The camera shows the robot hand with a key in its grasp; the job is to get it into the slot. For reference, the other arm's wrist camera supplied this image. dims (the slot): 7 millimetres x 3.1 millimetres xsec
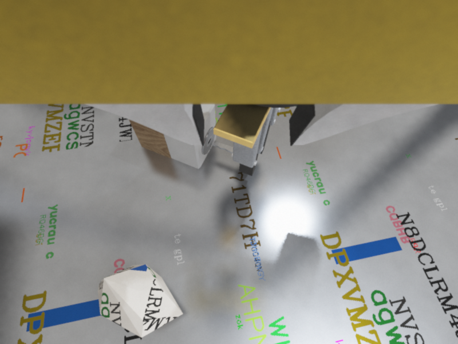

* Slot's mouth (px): [209, 141]
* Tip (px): [213, 144]
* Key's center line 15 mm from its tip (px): [226, 148]
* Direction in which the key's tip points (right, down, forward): [-0.93, -0.31, 0.18]
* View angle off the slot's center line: 74 degrees
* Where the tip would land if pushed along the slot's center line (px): [209, 142]
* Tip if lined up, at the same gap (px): [213, 142]
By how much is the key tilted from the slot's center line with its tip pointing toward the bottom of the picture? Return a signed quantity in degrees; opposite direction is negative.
+3
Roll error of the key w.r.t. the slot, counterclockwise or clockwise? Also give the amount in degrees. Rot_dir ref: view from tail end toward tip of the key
Hard to tell from this view: probably between 37 degrees clockwise and 38 degrees counterclockwise. I'd look again from closer, or from another side.
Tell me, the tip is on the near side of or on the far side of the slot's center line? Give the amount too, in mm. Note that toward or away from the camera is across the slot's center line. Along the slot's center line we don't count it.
Can't tell exactly from this view: somewhere between 0.0 mm and 17.0 mm to the far side. I'd look again from closer, or from another side.
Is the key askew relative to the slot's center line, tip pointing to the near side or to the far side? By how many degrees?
Hard to tell from this view: somewhere between 18 degrees to the near side and 21 degrees to the far side. A closer look or another angle would help.
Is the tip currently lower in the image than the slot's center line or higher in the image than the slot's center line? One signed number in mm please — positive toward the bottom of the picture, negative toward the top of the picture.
+1.5
